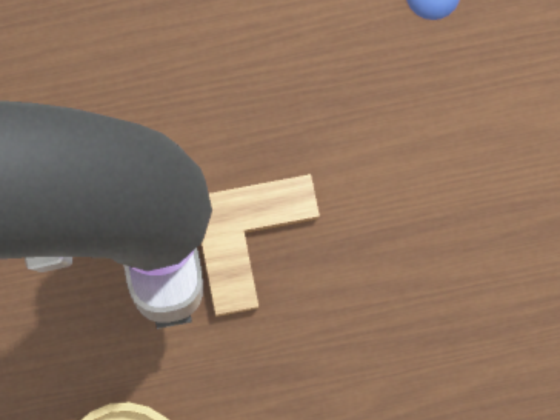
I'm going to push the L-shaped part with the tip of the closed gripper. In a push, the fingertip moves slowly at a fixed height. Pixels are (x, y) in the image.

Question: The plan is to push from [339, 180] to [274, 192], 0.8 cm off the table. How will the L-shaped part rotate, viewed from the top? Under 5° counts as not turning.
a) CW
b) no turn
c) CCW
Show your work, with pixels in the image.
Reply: In the image, it goes mostly left.
The center of mass is at [245, 233].
The push's line passes above the center of mass.
Pushing left, above the center of mass, turns it counterclockwise.
Answer: c
